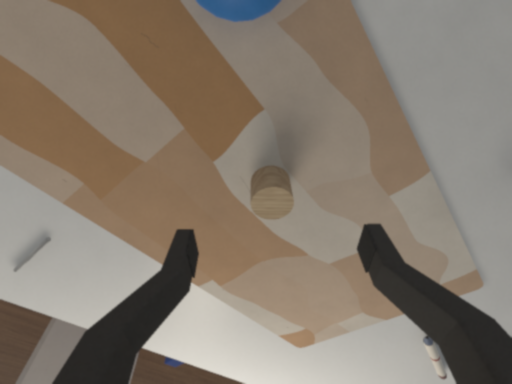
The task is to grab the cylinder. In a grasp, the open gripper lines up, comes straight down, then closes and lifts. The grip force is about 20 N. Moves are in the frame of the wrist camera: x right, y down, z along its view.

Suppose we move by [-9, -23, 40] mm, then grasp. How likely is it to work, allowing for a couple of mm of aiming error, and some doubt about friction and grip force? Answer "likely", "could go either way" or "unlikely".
likely
